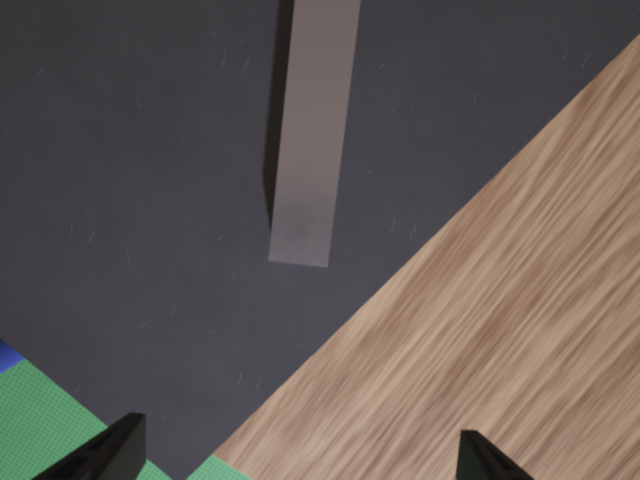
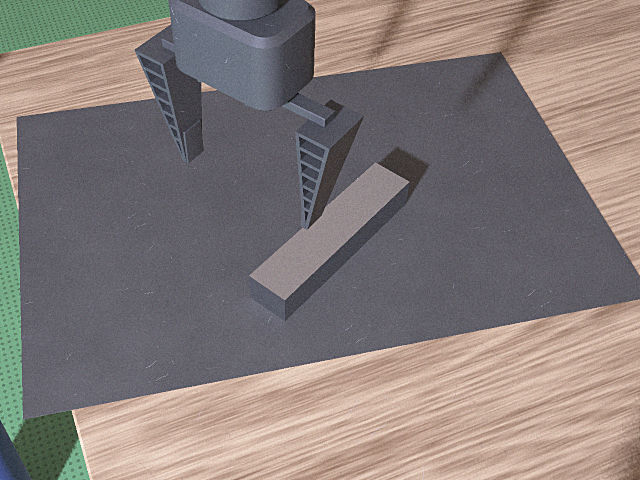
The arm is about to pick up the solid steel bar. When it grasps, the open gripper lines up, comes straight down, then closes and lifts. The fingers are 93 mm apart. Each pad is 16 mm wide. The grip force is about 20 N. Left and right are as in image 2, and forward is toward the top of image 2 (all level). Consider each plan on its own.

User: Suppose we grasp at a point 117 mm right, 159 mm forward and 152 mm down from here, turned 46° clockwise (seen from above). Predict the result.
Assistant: It slips out as the fingers close.

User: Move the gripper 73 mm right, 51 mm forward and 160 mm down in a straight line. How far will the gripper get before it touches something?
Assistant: About 162 mm

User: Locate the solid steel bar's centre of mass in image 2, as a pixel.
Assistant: [332, 237]
